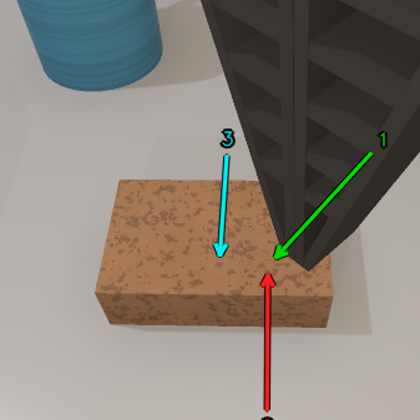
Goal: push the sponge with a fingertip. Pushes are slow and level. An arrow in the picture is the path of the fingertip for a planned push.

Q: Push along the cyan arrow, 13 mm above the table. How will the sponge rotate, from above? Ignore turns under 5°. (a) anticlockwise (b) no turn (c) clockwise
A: b
